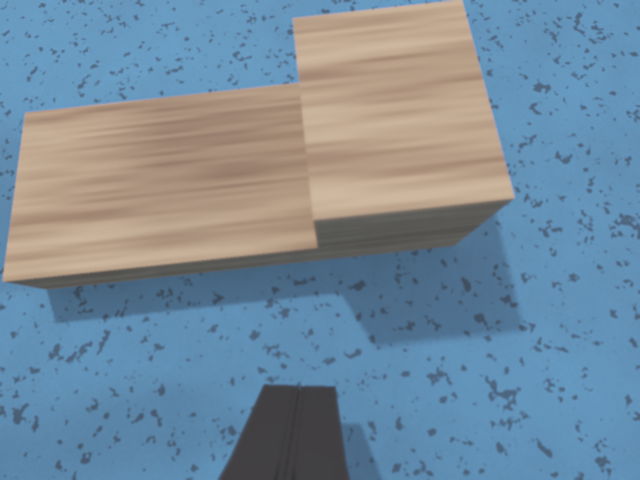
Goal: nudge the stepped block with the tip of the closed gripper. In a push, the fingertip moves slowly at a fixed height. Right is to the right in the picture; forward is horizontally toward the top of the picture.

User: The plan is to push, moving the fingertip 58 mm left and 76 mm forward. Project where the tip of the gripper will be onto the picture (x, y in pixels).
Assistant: (129, 161)

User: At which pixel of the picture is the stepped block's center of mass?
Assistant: (282, 164)

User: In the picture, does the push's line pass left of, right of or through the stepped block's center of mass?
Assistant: Left of it

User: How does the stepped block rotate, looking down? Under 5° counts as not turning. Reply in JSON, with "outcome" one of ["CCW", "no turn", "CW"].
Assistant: {"outcome": "CW"}
